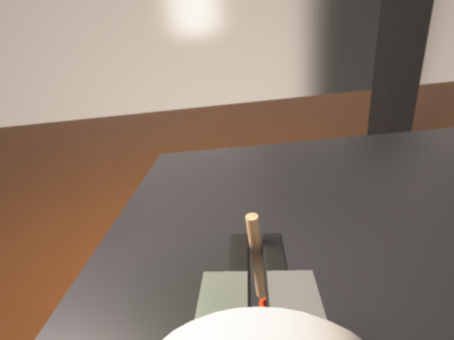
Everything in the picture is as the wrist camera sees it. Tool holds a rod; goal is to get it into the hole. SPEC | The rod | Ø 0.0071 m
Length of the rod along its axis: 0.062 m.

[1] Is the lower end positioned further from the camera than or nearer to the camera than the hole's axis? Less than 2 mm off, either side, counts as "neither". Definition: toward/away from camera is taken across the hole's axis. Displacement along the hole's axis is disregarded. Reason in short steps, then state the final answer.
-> Lower end at (261, 293), hole at (268, 303)
Gap along the axis ≈ 9.2 mm
Pushed straight in, it lands at (262, 303)
Its miss has a component of 0.4 px nearer to the camera
Scale that way ≈ 1.28 px/mm
Offset = 0.4 / 1.28 = 0.3 mm
Answer: neither
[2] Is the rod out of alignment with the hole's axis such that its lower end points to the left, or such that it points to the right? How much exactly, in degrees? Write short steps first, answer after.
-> Lower end at (261, 293)
50 mm back along its center line: (253, 233)
If it were straight, that would be at (257, 231)
The difference has a component of 3.4 px to the left
At about 1.73 px/mm, that's 3.4 / 1.73 = 2.0 mm
Its tail end leans asin(2.0 / 50) = 2° that way, so its lower end points to the right
Answer: Right, 2°
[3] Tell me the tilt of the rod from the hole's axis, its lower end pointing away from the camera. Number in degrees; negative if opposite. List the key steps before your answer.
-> Lower end at (261, 293)
50 mm back along its center line: (253, 233)
If it were straight, that would be at (257, 231)
The difference has a component of 1.2 px nearer to the camera
At about 1.07 px/mm, that's 1.2 / 1.07 = 1.1 mm
Its tail end leans asin(1.1 / 50) = 1° that way, so its lower end points further from the camera
Answer: 1
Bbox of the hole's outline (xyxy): [263, 298, 274, 308]
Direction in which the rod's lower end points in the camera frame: [0.15, 0.89, 0.43]
